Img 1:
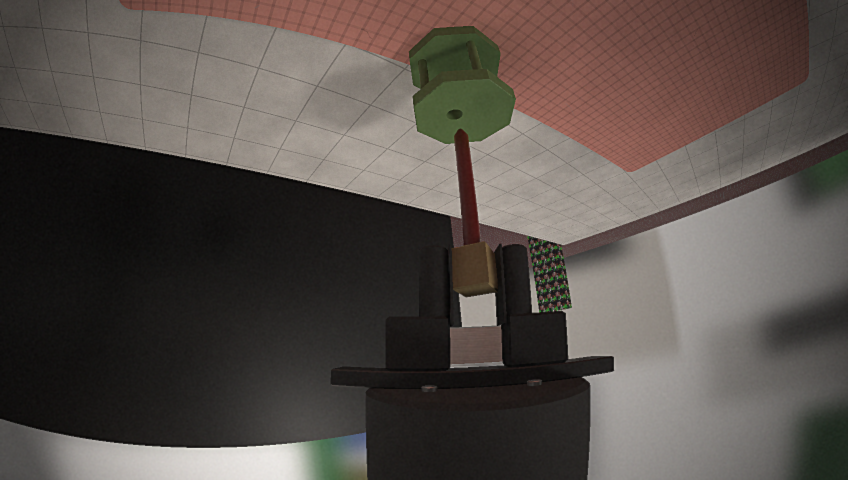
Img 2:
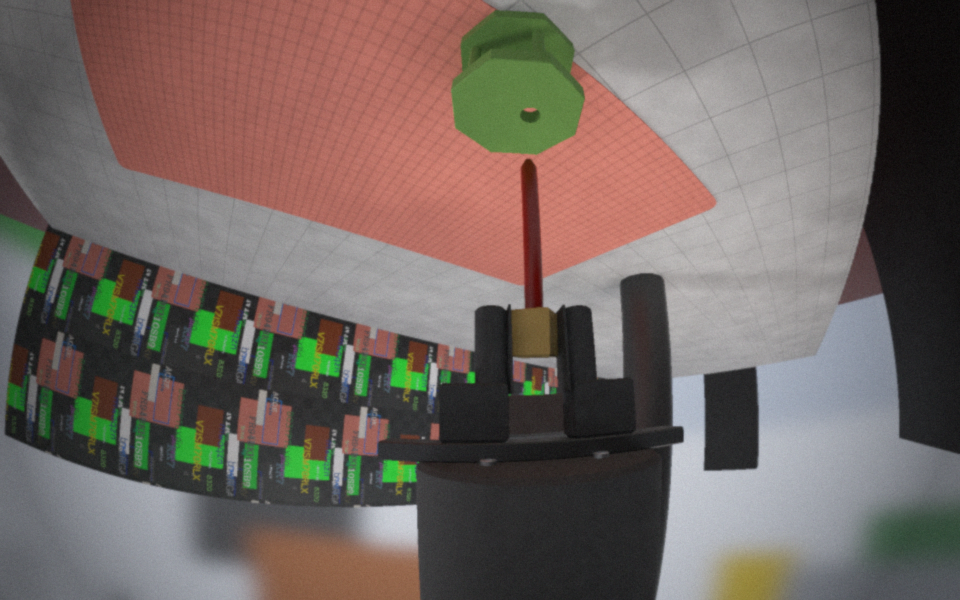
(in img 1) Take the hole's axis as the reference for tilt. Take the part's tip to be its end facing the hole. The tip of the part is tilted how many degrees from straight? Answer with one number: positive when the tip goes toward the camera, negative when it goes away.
-7°
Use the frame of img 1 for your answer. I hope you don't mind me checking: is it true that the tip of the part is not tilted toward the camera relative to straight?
Yes
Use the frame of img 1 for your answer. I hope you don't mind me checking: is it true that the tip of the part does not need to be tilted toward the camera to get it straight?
No
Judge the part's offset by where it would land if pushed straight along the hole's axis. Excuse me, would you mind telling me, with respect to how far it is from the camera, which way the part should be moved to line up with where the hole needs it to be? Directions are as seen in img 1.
Farther from the camera
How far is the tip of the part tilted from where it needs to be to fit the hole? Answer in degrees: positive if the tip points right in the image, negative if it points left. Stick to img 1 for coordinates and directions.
+2°
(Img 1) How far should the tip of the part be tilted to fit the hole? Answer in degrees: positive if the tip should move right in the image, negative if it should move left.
-2°
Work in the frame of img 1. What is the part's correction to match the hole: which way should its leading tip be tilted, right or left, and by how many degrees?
Left, 2 degrees
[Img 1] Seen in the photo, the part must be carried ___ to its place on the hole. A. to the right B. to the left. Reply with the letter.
B
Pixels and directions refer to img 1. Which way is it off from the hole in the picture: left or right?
Right
